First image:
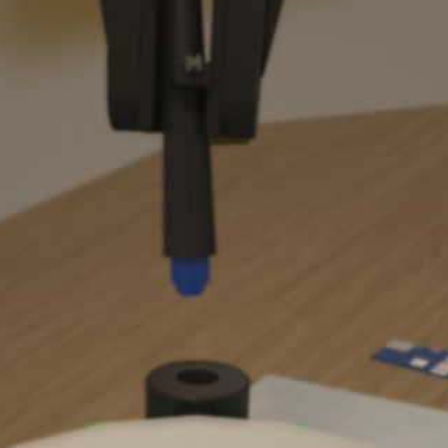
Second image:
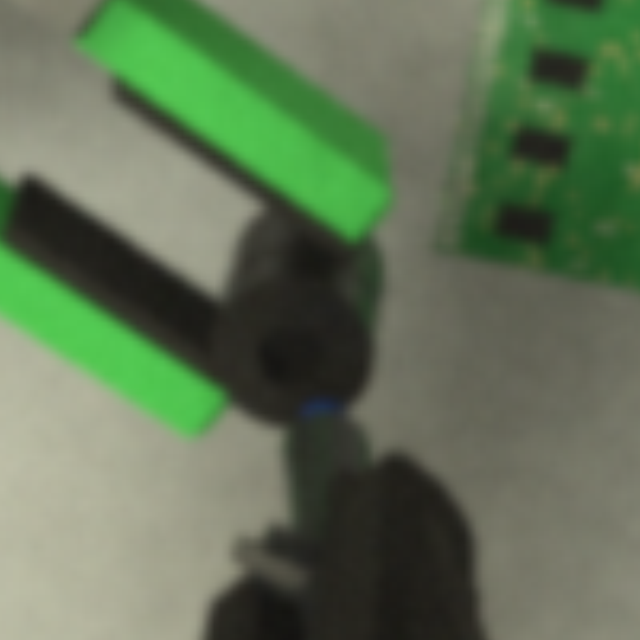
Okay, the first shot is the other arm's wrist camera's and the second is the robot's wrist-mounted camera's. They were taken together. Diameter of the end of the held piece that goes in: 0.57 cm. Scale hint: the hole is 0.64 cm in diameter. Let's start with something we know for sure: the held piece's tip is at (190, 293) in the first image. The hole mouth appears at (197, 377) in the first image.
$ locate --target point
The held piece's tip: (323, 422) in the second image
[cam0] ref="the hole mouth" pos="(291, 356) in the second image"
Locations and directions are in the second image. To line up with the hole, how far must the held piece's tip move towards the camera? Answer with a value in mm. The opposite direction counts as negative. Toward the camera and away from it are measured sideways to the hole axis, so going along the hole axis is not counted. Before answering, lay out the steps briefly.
The second image: leading end at (323, 422), hole at (291, 356)
The first image: leading end at (190, 293), hole at (197, 377)
Let g be the gap along the axis, d the offset away from the second image's camera, and s the offset to the right in the second image
s ≈ 3.9 mm
In the second image it looks 5.2 mm out along the axis: 0.4 g + 0.92 d - 0.02 s = 5.2
In the first image it looks 12.1 mm out along the axis: 0.93 g + 0.18 d + 0.33 s = 12.1
Solving: g = 11.5 mm, d = 0.7 mm
Final answer: 0.7

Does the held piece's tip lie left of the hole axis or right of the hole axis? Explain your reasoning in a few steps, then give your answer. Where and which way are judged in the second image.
Leading end at (323, 422), hole at (291, 356)
Gap along the axis ≈ 11.5 mm
Pushed straight in, it lands at (331, 370)
Its miss has a component of 41.4 px right
Scale that way ≈ 10.74 px/mm
Offset = 41.4 / 10.74 = 3.9 mm
Final answer: Right

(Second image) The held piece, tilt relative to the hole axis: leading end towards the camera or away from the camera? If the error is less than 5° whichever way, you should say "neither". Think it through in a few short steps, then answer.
Leading end at (323, 422)
10 mm back along its center line: (327, 473)
If it were straight, that would be at (316, 471)
The difference has a component of 0.2 px away from the camera
At about 10.51 px/mm, that's 0.2 / 10.51 = 0.0 mm
Its tail end leans asin(0.0 / 10) = 0° that way
Final answer: neither

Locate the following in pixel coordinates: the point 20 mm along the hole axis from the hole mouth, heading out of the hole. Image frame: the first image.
(200, 241)

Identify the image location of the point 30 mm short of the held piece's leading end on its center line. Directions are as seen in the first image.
(184, 73)

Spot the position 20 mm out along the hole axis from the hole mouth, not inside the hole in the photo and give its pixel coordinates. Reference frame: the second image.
(273, 449)

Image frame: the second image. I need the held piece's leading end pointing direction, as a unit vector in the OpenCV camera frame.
[-0.06, -0.48, 0.88]

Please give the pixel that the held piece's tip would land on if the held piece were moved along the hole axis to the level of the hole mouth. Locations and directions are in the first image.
(189, 367)
